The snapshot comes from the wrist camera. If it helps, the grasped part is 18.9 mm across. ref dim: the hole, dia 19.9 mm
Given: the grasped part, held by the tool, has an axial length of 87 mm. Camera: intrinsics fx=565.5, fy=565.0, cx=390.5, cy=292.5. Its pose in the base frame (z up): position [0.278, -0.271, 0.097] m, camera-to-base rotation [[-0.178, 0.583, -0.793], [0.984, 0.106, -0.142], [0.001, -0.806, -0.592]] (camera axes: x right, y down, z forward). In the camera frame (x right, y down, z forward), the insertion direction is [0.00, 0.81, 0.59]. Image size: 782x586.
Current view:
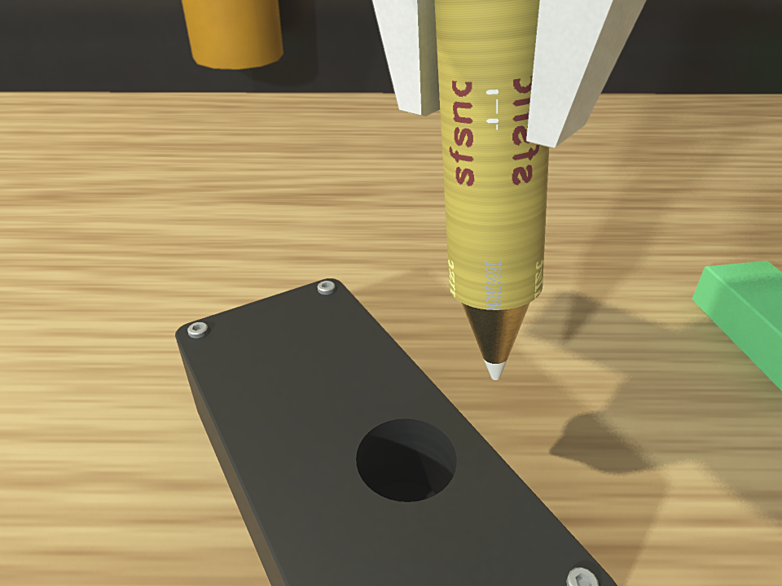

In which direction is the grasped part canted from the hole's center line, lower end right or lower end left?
right

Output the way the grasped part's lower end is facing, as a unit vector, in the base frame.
[0.07, 0.11, -0.99]

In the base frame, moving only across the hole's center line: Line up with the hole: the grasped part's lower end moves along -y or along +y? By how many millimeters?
16.7 mm -y

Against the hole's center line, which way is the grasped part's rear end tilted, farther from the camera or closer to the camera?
farther

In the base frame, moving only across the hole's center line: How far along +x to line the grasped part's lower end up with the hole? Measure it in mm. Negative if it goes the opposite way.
25.4

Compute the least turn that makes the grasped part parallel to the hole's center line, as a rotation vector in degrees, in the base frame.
[-6, 4, 0]

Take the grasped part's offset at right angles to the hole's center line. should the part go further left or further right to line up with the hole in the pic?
further left

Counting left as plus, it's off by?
-17.0 mm

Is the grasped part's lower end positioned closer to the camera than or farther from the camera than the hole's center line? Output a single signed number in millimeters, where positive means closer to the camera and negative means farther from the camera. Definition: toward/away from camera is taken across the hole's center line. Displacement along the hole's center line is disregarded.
-25.2

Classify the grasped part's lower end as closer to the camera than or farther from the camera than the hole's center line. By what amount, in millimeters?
25.2 mm farther

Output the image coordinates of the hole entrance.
[406, 457]

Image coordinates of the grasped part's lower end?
[495, 377]

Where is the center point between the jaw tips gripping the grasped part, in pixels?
[488, 120]

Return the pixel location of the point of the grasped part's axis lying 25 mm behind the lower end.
[495, 283]

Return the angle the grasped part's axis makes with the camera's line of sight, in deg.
50

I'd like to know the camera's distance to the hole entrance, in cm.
11.7 cm

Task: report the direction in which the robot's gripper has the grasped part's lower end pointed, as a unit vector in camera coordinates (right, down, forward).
[0.10, 0.85, 0.51]

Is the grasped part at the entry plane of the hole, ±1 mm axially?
yes

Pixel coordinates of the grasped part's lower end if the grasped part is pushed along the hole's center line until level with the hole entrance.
[495, 378]

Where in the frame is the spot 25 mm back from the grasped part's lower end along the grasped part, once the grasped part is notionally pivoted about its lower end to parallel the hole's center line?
[509, 289]
